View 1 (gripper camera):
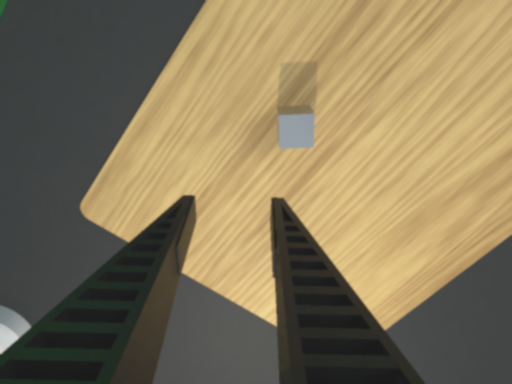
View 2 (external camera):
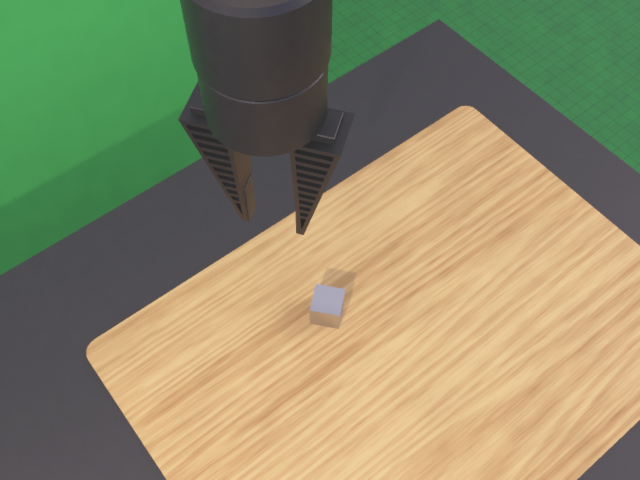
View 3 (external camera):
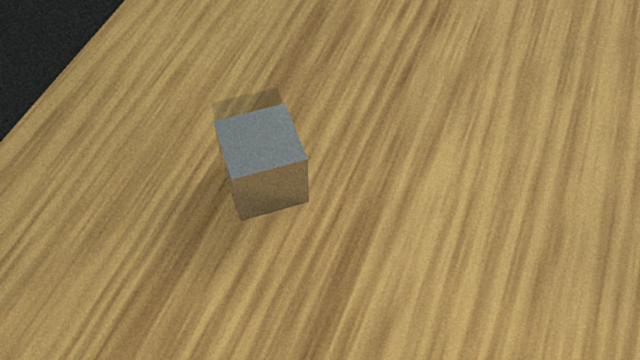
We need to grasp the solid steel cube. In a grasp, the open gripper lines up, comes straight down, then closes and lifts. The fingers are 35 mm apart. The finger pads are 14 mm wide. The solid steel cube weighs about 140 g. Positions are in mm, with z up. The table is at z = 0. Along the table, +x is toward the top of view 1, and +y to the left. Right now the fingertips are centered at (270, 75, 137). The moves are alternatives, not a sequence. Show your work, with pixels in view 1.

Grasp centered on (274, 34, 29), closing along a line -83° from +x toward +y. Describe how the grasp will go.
Open fingertips: (274, 134) and (321, 129)
Their height above the table: 29 mm
Way in: clear.
Between the pads: nothing. They close 3 mm short of it.
Answer: The fingers miss it, and close on air.

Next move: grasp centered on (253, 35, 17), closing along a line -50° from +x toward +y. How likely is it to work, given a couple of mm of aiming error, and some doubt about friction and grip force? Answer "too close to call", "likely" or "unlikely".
Open fingertips: (276, 166) and (312, 139)
Their height above the table: 17 mm
Way in: a finger hits the solid steel cube at (308, 136).
Answer: unlikely

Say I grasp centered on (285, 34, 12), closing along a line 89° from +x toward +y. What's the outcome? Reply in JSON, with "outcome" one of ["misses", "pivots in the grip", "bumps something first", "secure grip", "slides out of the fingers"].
Open fingertips: (274, 110) and (320, 111)
Their height above the table: 12 mm
Way in: clear.
The fingers overlap it by 14 mm from their tips.
Width at the pads: 25 mm
Once gripped, the pads press on it head-on.
Weight: about 140 g
Center of mass: (295, 126), 11 mm horizontally from the middle of where it's gripped
The pads can hold that.
Answer: {"outcome": "secure grip"}

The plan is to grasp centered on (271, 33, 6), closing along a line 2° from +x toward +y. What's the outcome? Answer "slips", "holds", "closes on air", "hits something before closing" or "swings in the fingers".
Open fingertips: (296, 104) and (295, 147)
Their height above the table: 6 mm
Way in: clear.
The fingers overlap it by 20 mm from their tips.
Width at the pads: 25 mm
Once gripped, the pads press on it head-on.
Weight: about 140 g
Center of mass: (295, 126), 2 mm horizontally from the middle of where it's gripped
The pads can hold that.
Answer: holds

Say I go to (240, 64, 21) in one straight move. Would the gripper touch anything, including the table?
Path of the gripper's tip: (233, 209) to (257, 169)
Height above the table: 137 mm to 21 mm
Nothing is in the way.
Answer: No.
